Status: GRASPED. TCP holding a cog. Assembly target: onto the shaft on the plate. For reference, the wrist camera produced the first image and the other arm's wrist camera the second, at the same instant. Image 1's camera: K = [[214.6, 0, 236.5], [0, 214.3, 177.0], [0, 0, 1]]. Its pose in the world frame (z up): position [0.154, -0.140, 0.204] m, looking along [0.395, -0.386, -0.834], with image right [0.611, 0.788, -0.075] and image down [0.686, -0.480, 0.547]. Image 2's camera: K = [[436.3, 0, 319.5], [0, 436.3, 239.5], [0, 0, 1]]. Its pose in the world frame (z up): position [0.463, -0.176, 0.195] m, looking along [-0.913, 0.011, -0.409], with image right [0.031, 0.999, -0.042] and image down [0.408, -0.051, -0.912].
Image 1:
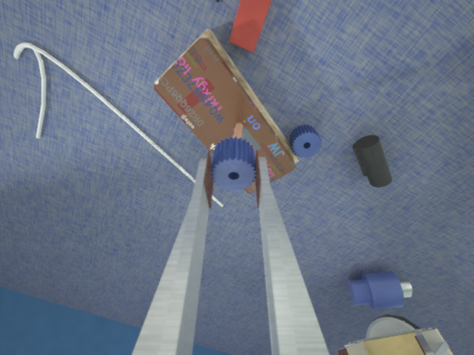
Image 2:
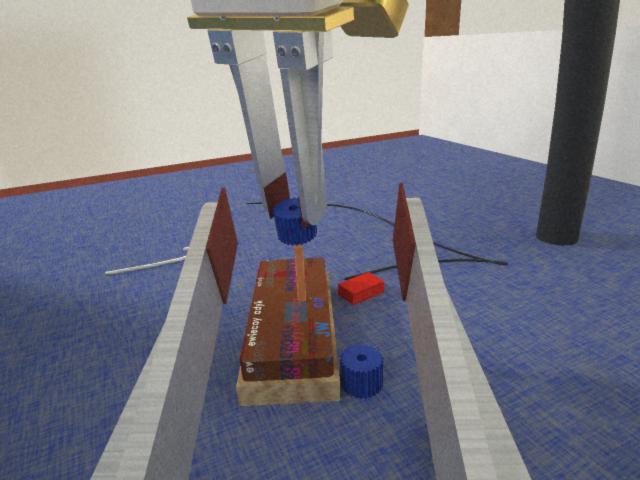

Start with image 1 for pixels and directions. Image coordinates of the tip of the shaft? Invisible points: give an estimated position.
[235, 147]
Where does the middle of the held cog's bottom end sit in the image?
[234, 153]
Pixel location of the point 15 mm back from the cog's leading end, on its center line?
[233, 169]
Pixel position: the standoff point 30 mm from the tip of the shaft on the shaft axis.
[230, 170]
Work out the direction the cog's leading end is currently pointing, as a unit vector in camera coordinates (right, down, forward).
[0.00, -0.70, 0.71]
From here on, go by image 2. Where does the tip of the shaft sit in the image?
[298, 246]
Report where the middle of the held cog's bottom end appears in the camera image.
[297, 234]
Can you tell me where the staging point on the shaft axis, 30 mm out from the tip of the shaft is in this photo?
[295, 204]
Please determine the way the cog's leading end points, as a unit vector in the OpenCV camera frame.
[0.10, 0.81, 0.58]
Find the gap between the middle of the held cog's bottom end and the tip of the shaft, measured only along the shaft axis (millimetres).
9.2
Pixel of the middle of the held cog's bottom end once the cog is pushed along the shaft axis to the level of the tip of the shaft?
[298, 246]
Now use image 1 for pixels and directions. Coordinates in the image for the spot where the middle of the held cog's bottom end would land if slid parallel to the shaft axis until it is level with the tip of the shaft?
[235, 147]
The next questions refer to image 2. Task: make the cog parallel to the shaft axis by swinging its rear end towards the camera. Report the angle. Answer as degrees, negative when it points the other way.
-11
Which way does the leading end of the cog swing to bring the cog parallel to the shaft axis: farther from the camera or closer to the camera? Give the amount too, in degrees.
11° closer
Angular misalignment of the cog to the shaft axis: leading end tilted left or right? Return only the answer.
Right
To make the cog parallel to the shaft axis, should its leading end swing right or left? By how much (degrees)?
4° left
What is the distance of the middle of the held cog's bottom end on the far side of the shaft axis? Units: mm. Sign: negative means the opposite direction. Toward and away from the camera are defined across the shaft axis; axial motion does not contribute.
0.0
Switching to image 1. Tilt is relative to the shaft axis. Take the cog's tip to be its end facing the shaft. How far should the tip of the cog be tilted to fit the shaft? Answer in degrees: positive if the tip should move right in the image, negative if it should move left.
+6°
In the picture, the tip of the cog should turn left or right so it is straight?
right
